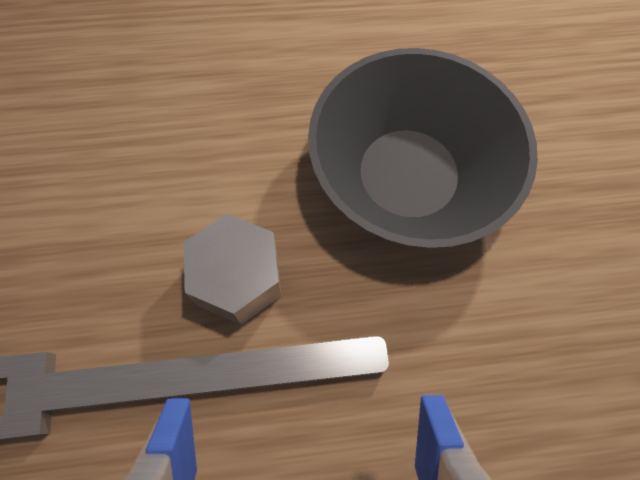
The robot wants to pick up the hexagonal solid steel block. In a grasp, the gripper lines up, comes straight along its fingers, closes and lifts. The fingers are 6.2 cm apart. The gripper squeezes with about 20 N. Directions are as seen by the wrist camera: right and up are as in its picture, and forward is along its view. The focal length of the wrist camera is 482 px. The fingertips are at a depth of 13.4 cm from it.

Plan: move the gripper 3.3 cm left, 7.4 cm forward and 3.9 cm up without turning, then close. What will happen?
It's held firmly, and lifts cleanly.
